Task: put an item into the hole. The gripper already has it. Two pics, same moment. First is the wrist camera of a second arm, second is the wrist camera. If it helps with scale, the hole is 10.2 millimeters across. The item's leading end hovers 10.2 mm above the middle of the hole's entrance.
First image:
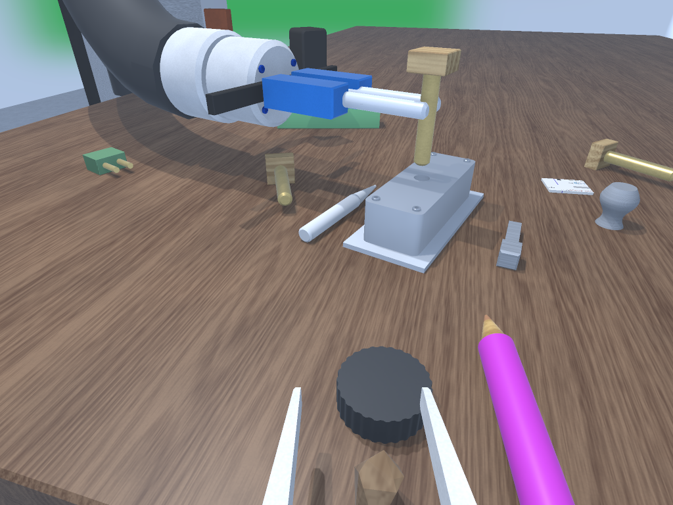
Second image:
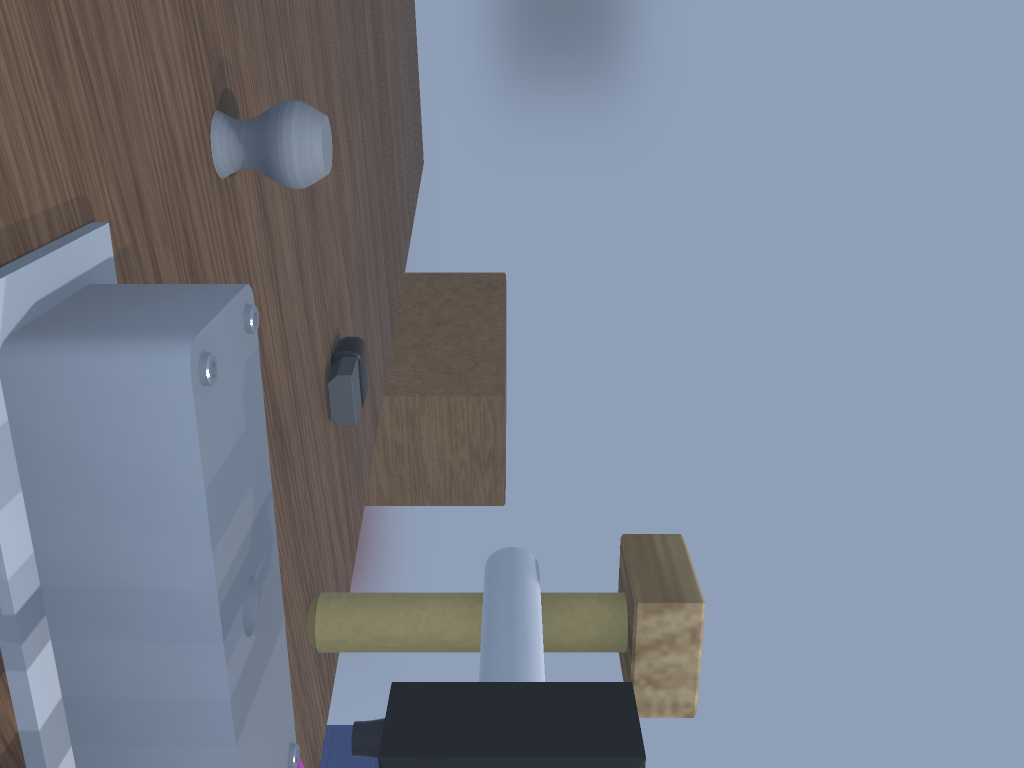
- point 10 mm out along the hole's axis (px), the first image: (423, 162)
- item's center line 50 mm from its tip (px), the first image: (431, 77)
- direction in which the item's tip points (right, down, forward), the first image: [-0.01, 0.84, 0.54]
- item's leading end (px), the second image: (311, 622)
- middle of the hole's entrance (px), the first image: (421, 177)
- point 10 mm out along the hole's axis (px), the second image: (309, 606)
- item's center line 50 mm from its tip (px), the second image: (606, 622)
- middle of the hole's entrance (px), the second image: (250, 606)
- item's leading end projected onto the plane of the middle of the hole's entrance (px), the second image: (251, 622)
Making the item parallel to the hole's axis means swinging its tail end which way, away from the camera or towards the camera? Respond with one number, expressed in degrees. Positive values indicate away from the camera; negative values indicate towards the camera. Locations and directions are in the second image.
0
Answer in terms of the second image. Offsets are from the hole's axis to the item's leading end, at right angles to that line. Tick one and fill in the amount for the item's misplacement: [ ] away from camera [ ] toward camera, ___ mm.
Away from camera, 1.4 mm
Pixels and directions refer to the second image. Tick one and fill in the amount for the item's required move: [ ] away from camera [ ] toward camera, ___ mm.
Toward camera, 1.4 mm
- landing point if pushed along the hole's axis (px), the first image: (419, 179)
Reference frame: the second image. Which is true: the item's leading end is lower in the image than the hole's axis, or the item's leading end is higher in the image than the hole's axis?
lower
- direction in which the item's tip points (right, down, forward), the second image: [-1.00, 0.00, 0.00]
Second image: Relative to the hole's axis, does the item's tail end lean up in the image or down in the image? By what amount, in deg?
0 degrees
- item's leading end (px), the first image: (421, 163)
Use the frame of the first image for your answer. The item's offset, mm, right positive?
-1.3 mm
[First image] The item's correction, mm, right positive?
1.3 mm
